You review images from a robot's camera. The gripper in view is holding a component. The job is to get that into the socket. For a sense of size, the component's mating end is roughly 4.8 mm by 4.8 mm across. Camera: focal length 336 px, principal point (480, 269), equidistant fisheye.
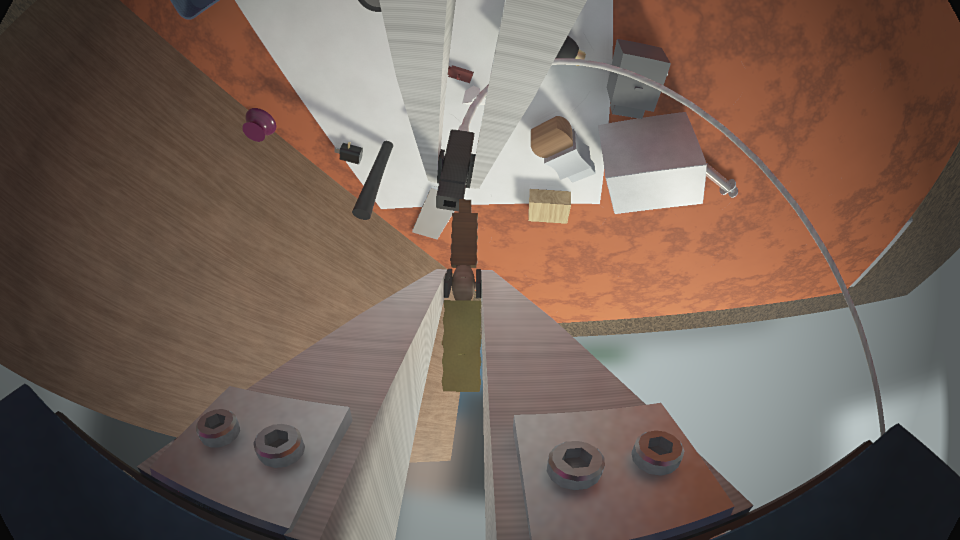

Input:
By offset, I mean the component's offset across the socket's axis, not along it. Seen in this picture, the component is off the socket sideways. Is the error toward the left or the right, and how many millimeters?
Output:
Toward the right, 6.3 mm
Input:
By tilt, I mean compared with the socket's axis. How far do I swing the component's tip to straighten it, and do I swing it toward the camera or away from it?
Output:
4°, away from the camera
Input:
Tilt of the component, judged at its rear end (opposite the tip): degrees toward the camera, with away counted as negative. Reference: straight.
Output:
-4°
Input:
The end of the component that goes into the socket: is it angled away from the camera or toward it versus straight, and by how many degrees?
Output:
Toward the camera, 4°
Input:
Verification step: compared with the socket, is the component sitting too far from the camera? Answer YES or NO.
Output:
NO
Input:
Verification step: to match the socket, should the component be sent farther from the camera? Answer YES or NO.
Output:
YES
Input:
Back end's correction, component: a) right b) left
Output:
b
